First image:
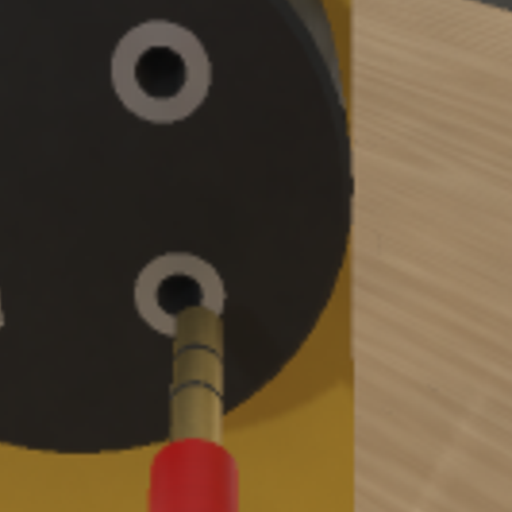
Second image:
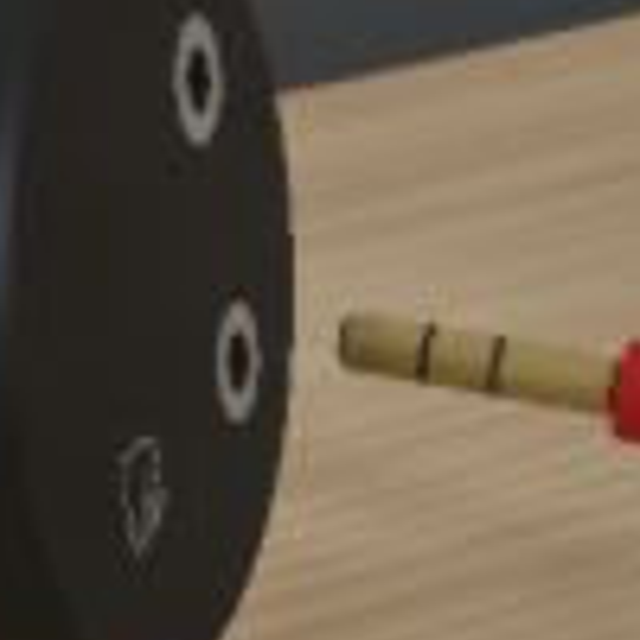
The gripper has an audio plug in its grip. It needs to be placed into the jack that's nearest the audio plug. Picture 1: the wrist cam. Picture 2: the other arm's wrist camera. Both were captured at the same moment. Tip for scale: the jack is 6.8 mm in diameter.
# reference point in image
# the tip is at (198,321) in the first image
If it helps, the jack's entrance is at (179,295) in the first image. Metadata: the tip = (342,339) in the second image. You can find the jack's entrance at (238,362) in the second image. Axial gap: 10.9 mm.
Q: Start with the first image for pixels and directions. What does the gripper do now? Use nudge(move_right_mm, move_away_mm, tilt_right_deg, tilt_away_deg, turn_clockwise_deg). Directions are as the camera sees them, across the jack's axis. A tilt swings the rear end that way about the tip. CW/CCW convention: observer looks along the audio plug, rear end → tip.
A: nudge(-2.9, 1.8, -1, -10, 0)
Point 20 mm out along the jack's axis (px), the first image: (173,363)
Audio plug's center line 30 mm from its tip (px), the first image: (194,472)
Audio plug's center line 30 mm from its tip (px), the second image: (622,388)
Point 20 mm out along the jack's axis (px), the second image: (420,364)
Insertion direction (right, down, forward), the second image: [-0.95, -0.05, 0.30]
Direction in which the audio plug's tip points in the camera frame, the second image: [-0.96, -0.20, 0.21]
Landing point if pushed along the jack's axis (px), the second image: (245,338)
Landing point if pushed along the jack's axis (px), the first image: (200,286)
